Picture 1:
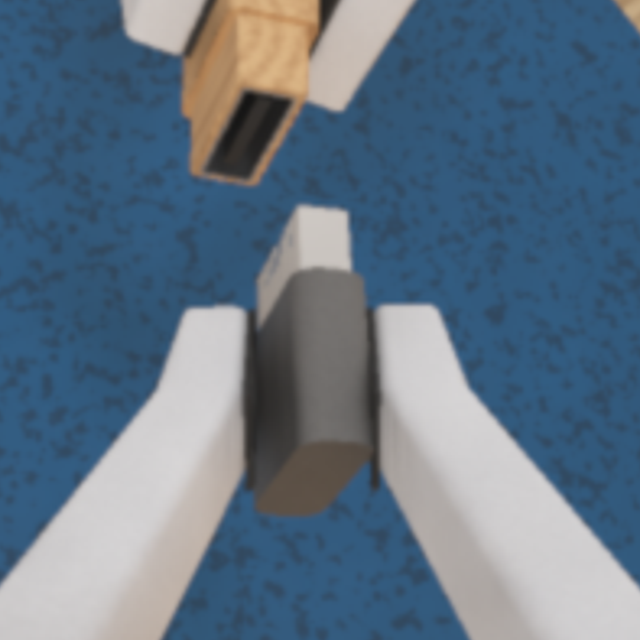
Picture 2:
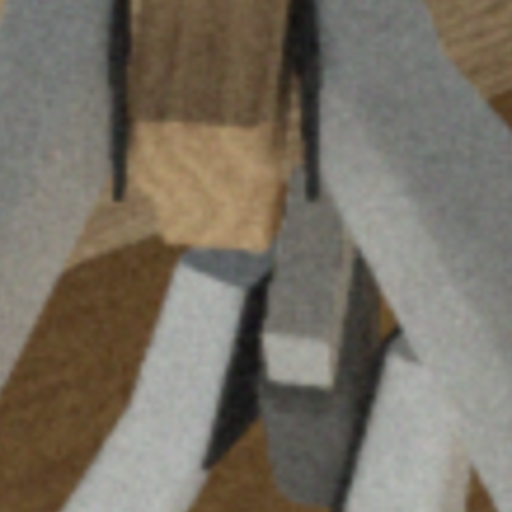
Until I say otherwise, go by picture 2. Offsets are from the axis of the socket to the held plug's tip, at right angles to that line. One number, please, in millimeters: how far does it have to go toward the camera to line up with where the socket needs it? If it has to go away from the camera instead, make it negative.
-3 mm

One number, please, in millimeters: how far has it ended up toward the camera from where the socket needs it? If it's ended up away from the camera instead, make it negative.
+3 mm

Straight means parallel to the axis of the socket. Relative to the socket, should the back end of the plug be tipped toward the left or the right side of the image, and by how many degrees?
Toward the left side, 2.0 degrees

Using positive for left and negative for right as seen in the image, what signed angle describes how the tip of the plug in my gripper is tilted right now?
2.0°

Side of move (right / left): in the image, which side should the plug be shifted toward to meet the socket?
Left

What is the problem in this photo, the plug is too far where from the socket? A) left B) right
B
